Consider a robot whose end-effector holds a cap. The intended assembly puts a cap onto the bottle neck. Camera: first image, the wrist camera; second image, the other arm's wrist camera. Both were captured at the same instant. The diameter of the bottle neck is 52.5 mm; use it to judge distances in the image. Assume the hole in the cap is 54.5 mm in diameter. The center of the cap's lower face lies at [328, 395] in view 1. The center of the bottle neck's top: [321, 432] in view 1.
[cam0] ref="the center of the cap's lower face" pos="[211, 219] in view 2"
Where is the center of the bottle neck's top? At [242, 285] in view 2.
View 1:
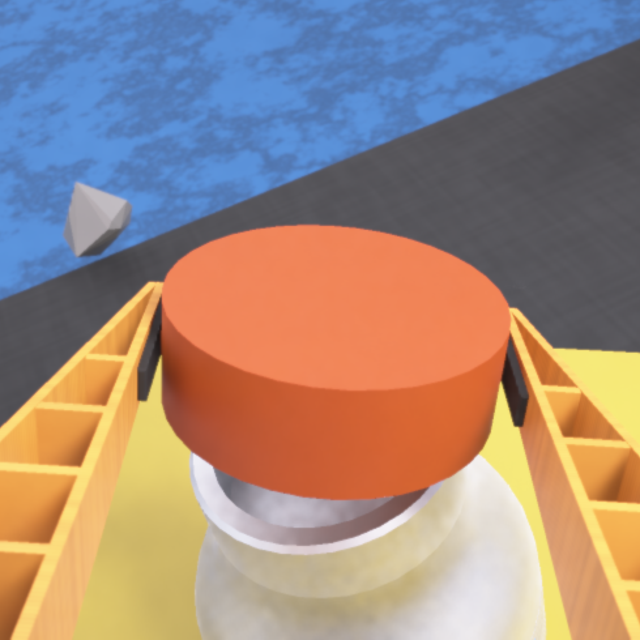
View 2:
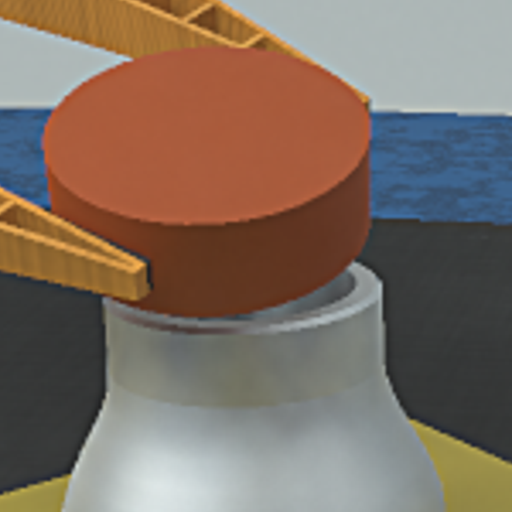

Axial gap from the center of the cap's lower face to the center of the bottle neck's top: 13.3 mm
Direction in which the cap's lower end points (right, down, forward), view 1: [-0.08, 0.89, 0.45]
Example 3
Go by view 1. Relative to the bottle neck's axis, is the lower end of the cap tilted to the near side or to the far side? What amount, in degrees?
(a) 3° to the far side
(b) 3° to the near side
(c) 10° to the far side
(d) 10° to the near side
d
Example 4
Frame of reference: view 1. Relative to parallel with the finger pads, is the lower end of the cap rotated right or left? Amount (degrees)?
0°
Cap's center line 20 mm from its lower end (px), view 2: [206, 129]
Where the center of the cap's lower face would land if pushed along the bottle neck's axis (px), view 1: [341, 442]
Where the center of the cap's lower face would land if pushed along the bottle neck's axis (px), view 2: [215, 287]
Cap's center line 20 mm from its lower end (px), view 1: [337, 295]
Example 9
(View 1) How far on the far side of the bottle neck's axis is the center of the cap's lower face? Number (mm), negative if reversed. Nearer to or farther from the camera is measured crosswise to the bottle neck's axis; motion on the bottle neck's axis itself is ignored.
-4.0
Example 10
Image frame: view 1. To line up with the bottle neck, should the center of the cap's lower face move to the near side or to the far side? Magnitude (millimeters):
Far side, 4.0 mm
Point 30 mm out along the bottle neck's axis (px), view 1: [286, 317]
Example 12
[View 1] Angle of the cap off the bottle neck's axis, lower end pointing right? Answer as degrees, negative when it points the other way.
-18
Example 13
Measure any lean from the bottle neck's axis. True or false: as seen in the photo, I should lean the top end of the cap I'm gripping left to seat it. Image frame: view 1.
True
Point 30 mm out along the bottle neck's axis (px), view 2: [234, 129]
